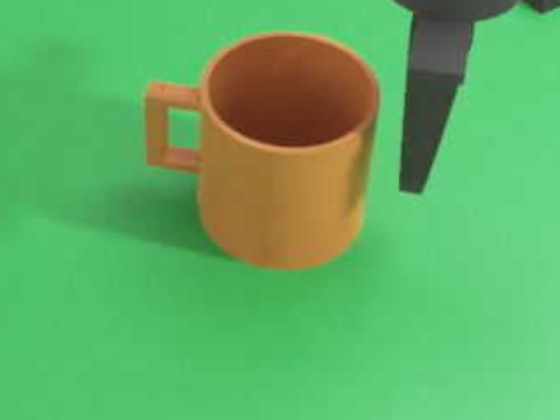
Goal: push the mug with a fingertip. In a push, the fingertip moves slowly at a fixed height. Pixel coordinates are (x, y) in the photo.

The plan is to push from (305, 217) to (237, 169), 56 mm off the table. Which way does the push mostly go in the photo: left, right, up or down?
left

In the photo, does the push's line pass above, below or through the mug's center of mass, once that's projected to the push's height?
Below it

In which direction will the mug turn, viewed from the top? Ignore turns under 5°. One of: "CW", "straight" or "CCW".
CW
